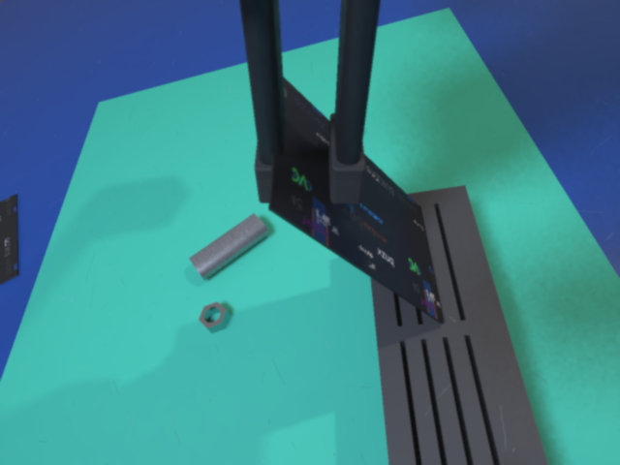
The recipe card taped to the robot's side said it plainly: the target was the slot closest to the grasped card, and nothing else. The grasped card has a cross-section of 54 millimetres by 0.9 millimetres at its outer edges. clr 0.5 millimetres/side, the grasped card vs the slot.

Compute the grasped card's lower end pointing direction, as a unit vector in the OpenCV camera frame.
[0.66, 0.44, 0.61]
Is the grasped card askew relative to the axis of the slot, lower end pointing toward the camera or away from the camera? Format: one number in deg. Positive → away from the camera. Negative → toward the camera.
5
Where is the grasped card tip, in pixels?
[430, 260]
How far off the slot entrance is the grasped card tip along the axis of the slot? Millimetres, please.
2.0 mm
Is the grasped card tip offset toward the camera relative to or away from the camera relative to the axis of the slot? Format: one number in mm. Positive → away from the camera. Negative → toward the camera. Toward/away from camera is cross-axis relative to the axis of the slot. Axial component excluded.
-1.9
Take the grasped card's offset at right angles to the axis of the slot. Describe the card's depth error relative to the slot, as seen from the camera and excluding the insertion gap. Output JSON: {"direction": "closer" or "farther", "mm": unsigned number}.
{"direction": "closer", "mm": 1.9}
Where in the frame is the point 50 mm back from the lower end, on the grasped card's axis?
[353, 197]
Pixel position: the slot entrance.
[429, 258]
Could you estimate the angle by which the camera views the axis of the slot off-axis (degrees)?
32°
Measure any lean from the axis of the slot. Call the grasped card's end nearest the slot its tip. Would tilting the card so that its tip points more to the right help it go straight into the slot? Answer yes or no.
no
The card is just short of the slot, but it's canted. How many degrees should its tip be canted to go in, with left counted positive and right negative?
+28°
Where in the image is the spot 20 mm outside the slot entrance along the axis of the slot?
[428, 229]
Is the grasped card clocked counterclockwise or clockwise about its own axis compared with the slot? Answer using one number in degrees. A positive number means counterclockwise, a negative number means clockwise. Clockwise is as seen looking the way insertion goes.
0
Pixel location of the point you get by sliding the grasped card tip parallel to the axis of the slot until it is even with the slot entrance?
[430, 262]
